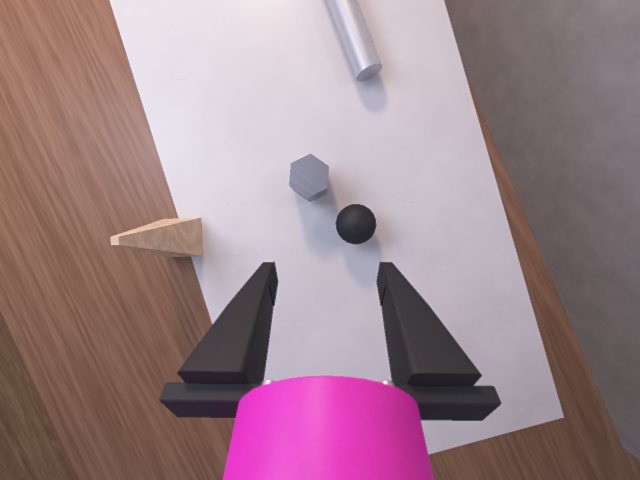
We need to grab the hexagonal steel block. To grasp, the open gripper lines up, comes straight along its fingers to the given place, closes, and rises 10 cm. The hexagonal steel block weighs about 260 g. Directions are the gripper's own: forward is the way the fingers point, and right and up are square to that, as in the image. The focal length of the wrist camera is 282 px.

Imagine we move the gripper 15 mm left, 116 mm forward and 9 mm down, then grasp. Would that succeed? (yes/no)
yes

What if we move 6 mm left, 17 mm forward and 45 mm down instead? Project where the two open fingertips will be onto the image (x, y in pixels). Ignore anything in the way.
[278, 297] and [356, 297]

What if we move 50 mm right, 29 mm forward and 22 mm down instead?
[365, 261] and [447, 261]
